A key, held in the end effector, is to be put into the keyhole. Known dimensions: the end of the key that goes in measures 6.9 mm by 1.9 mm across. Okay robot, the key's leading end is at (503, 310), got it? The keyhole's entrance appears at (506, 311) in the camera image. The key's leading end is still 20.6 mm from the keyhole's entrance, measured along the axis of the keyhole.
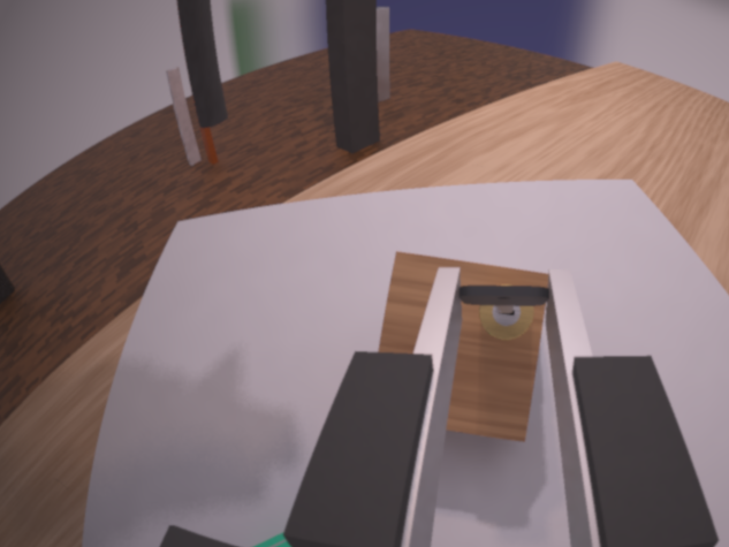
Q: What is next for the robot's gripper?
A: Turn the key 7.8° clockwise, as seen from its tail end. Shift the key 1.2 mm right and 1.5 mm up in the image. Then push it straight in.
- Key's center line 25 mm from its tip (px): (503, 304)
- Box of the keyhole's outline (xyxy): [497, 307, 515, 315]
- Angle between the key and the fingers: 38.9°
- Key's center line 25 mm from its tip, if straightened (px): (504, 304)
